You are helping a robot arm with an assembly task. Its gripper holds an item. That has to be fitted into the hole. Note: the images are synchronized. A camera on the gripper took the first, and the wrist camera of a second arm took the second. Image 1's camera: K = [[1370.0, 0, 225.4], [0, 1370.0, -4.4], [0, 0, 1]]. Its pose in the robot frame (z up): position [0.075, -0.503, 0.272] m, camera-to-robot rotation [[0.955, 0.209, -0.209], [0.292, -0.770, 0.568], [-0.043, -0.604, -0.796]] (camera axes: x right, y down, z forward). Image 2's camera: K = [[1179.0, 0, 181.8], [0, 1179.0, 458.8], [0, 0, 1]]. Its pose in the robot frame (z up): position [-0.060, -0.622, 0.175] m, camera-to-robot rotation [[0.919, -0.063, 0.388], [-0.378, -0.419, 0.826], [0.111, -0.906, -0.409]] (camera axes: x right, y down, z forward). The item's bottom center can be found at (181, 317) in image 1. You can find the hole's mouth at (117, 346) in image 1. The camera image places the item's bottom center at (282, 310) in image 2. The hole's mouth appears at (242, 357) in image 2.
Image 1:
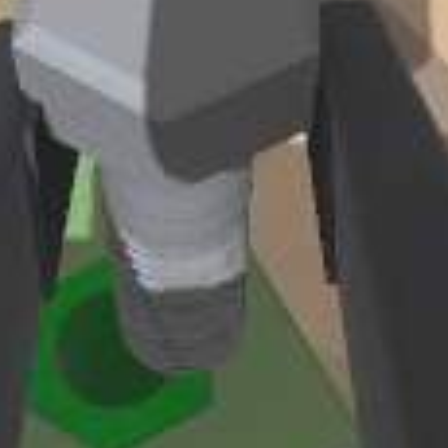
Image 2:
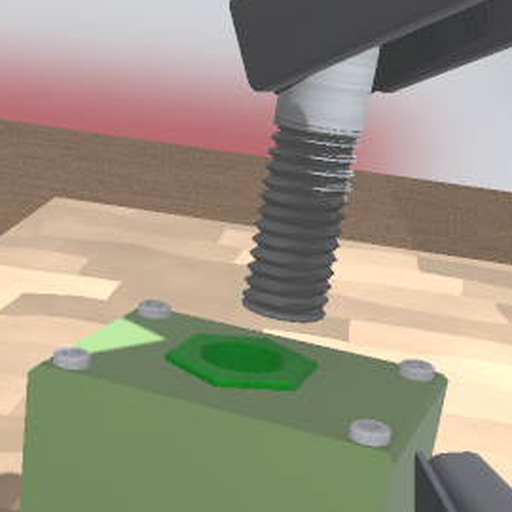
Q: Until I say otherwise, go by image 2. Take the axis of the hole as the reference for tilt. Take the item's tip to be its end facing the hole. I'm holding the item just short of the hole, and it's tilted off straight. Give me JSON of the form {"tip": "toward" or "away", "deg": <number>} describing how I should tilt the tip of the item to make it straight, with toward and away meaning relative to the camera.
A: {"tip": "away", "deg": 2}

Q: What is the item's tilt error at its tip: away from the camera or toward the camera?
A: The tip is off by 2° toward the camera.

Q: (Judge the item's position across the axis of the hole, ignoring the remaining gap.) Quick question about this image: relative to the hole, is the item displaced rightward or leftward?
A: It's displaced rightward.

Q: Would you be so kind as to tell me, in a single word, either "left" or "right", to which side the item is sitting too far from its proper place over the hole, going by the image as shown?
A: right

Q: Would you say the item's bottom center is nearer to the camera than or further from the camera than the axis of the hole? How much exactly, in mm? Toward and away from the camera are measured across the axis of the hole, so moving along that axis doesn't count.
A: further, 7 mm

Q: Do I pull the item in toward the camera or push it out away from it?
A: Pull it in toward the camera, 7 mm.

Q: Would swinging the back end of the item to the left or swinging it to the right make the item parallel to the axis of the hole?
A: left

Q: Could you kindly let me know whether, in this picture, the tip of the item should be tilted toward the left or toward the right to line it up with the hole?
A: The tip should be tilted toward the right.
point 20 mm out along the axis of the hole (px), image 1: (98, 277)
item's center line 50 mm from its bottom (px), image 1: (173, 97)
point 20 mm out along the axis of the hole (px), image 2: (257, 249)
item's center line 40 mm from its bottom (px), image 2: (325, 85)
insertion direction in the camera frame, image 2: [-0.11, 0.91, 0.41]
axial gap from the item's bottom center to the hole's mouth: 8 mm
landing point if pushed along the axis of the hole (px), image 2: (276, 350)
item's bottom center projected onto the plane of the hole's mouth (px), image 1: (185, 342)
